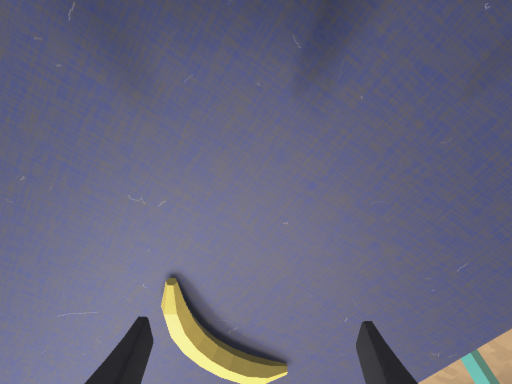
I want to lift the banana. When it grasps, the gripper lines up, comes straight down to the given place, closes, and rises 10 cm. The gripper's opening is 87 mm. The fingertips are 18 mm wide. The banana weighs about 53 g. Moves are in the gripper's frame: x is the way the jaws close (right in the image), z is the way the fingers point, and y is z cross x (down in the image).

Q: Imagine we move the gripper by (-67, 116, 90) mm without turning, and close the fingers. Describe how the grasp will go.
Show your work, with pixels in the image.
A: Open fingertips: (128, 321) and (228, 323)
Their height above the table: 7 mm
Way in: clear.
The fingers overlap it by 15 mm from their tips.
Width at the pads: 32 mm
Once gripped, the pads press on it about 5° from head-on.
Weight: about 53 g
Center of mass: (214, 347), 40 mm horizontally from the middle of where it's gripped
The pads can hold that.
Answer: It's held firmly, and lifts cleanly.

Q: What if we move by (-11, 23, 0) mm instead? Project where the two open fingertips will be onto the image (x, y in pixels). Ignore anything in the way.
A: (135, 361) and (325, 365)

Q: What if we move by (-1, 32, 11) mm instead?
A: (166, 350) and (339, 353)

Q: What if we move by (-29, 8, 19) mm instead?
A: (107, 303) and (285, 307)

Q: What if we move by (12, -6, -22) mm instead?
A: (162, 375) and (416, 380)

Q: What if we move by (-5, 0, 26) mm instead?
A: (156, 282) and (333, 285)

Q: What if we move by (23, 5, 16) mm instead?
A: (212, 305) and (396, 309)

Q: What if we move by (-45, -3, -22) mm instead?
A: (0, 376) and (248, 381)

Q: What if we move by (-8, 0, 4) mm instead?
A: (135, 319) and (337, 323)
